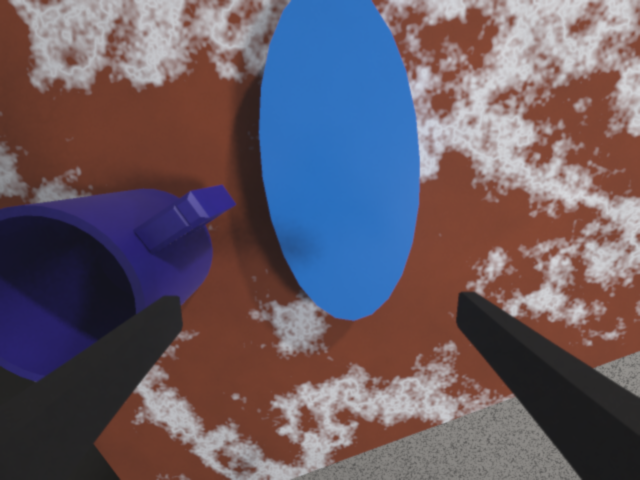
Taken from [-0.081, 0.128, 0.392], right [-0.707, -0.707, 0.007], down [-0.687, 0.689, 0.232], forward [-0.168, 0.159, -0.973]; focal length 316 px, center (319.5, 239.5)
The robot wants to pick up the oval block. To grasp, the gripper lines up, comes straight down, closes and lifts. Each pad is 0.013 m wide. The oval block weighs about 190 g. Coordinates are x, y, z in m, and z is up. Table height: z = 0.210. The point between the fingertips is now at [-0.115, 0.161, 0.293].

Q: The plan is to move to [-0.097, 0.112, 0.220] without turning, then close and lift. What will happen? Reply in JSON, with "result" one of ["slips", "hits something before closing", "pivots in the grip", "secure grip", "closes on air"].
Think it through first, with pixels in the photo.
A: Open fingertips: [272, 166] and [450, 164]
Their height above the table: 0.010 m
Way in: a finger hits the oval block at [270, 176].
Answer: {"result": "hits something before closing"}

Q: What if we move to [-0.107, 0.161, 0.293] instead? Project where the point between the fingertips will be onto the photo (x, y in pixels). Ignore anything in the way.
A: [301, 292]

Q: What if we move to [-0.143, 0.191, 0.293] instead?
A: [315, 410]

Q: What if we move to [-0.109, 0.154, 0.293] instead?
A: [321, 281]

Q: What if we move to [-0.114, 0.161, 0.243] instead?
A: [317, 262]

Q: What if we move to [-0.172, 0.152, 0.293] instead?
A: [447, 394]

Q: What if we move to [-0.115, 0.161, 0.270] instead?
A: [319, 284]

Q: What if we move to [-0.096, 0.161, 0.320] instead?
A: [264, 307]

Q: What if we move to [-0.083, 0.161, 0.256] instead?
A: [266, 223]
